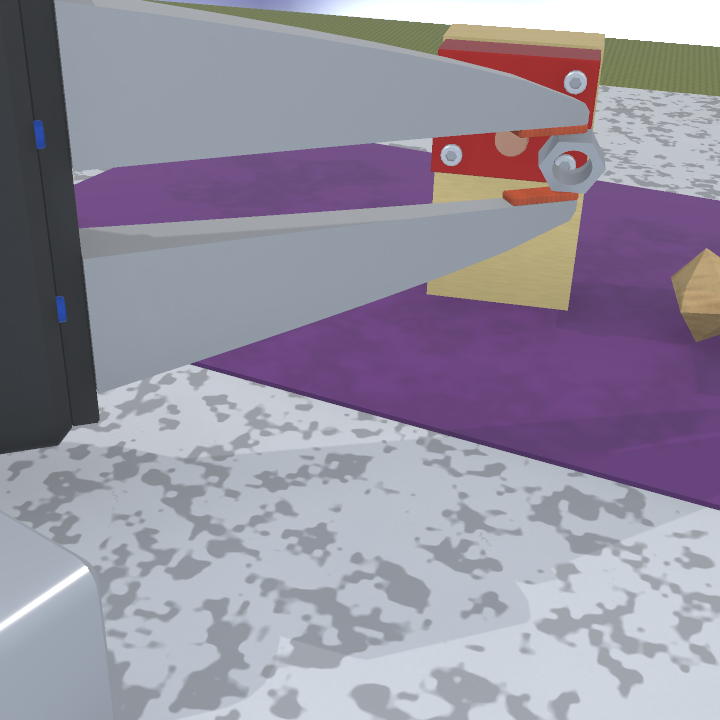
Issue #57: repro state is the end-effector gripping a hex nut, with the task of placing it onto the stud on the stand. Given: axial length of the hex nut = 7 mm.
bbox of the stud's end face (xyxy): [494, 124, 527, 156]
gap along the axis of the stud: 5.5 mm
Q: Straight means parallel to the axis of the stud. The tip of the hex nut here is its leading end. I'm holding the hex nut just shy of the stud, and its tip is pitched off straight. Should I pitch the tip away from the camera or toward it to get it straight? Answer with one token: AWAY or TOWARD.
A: AWAY
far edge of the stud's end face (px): (507, 156)
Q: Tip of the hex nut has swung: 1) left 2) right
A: 1
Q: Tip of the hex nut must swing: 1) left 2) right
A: 2
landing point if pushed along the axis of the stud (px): (571, 145)
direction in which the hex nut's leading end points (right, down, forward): [0.12, -0.66, 0.75]
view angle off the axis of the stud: 16.4°
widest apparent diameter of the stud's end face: 33 px
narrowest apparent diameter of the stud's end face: 32 px
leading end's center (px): (571, 152)
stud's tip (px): (510, 141)
